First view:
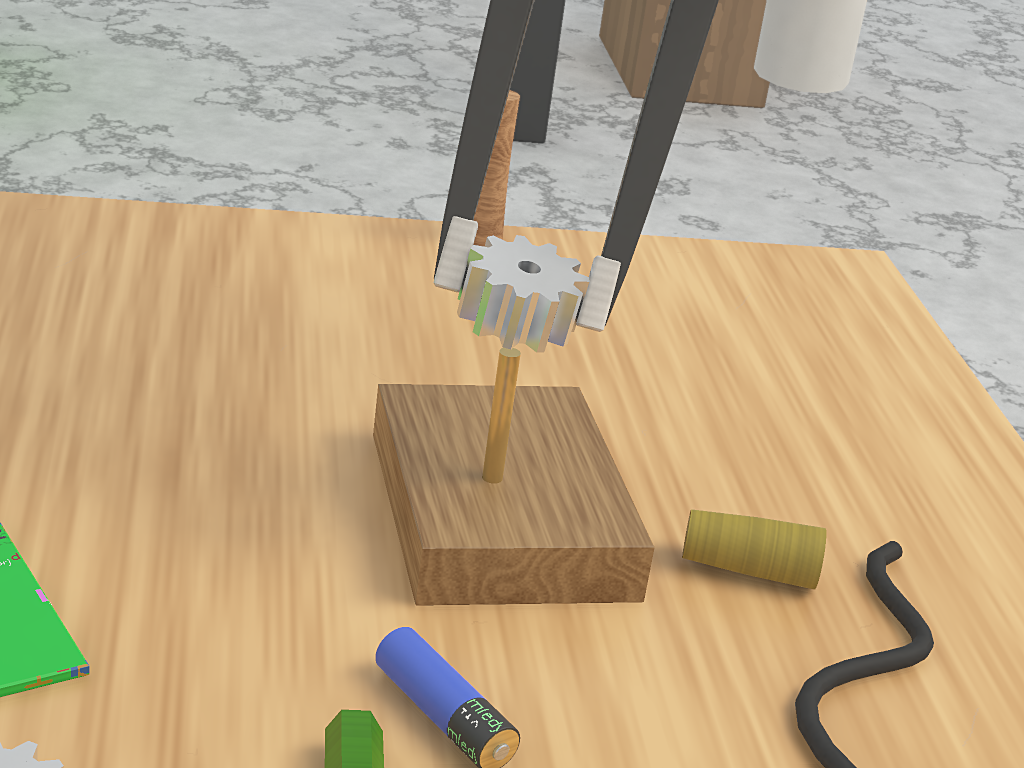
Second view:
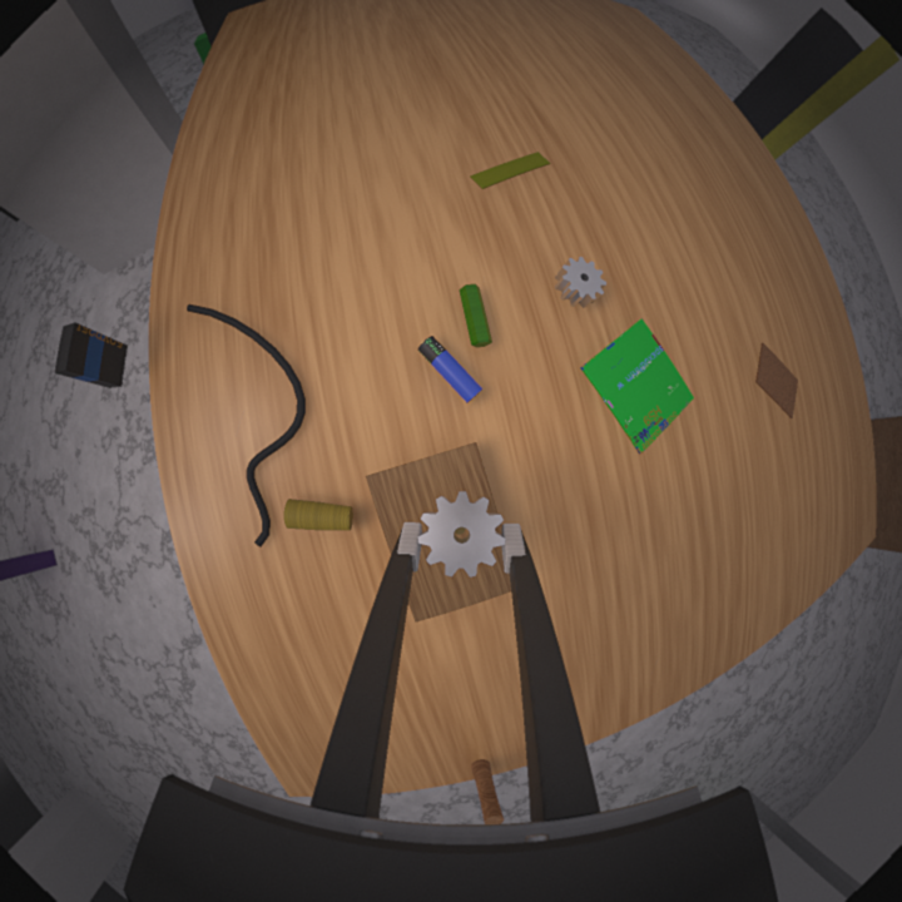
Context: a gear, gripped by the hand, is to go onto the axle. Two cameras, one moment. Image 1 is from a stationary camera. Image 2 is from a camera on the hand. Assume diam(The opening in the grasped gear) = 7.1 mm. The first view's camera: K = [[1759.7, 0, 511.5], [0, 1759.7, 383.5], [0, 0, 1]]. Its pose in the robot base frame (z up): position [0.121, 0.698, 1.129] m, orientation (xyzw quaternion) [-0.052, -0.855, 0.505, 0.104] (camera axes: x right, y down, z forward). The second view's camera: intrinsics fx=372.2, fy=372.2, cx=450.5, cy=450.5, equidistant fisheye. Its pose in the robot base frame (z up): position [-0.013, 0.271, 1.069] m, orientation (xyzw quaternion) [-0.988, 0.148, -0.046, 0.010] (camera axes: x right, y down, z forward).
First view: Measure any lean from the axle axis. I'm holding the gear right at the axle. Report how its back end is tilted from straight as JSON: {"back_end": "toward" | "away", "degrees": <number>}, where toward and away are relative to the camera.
{"back_end": "toward", "degrees": 5}
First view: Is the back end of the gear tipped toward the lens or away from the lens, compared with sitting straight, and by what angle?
Toward the lens, 5°
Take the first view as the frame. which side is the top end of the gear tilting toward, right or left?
right
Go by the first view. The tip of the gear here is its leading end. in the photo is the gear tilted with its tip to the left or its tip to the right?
left
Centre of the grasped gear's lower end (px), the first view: x=515, y=317
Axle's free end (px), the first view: x=510, y=352
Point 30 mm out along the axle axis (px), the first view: x=522, y=263
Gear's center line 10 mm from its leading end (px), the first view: x=522, y=289
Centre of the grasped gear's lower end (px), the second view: x=461, y=531
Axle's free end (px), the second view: x=459, y=528
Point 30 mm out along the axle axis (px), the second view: x=467, y=540
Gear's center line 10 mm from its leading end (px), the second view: x=461, y=533
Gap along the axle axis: 12.2 mm
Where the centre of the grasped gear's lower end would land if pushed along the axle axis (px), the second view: x=458, y=526
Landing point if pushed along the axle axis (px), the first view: x=510, y=353
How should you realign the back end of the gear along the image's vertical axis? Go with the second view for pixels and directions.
Tilt it down
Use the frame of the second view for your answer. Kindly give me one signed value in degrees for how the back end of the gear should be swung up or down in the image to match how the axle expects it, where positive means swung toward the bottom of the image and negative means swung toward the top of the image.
+5°
